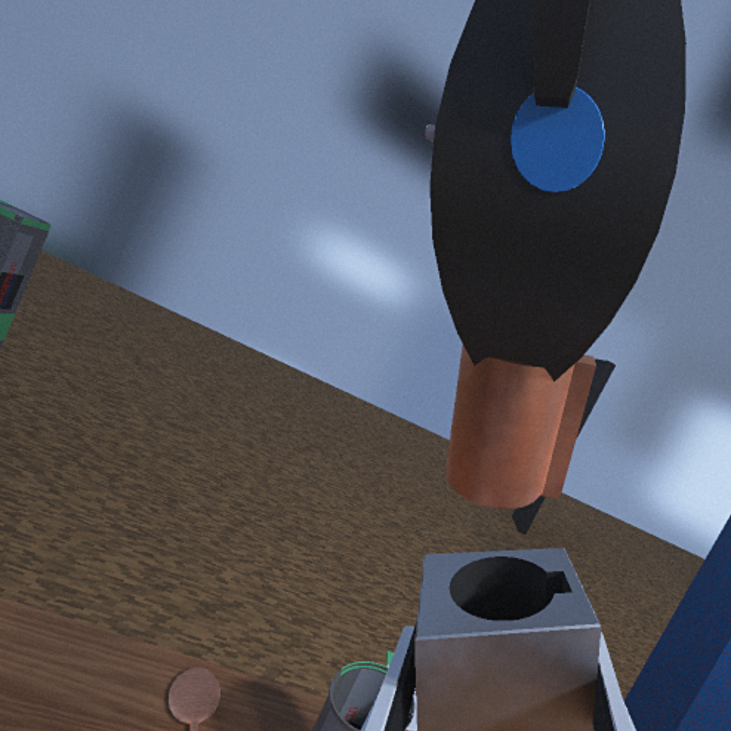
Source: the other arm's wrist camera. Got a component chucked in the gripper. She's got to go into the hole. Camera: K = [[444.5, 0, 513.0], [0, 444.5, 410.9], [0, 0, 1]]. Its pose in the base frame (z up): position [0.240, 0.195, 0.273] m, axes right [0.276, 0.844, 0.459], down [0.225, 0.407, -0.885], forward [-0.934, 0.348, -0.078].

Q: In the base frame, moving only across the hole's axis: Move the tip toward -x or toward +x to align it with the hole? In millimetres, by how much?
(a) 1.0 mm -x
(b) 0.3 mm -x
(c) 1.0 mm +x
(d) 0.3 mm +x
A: a
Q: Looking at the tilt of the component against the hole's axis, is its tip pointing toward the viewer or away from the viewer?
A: away
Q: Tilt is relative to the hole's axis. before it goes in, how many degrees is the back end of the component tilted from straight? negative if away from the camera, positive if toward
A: +12°
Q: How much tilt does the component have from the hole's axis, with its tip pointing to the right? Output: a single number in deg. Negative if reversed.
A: -8
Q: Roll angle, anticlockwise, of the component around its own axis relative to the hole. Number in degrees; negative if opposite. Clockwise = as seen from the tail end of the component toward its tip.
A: -12
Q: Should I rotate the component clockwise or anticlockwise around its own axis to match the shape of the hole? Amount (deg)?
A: anticlockwise, 12°
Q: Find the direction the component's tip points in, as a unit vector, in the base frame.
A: [-0.24, 0.36, -0.90]
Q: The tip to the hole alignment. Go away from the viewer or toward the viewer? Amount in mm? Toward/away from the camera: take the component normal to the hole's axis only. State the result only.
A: away, 1.5 mm
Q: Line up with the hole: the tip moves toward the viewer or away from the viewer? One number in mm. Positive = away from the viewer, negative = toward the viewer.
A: 1.5
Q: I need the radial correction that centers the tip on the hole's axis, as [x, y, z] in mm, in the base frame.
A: [-1.0, 2.1, 1.1]
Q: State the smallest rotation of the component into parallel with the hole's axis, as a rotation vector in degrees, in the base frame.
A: [5, -12, -6]
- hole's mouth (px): (502, 585)
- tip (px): (495, 479)
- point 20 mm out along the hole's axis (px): (504, 499)
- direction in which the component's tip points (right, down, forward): [-0.18, 0.89, 0.42]
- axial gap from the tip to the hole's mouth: 25.1 mm
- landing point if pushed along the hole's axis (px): (492, 589)
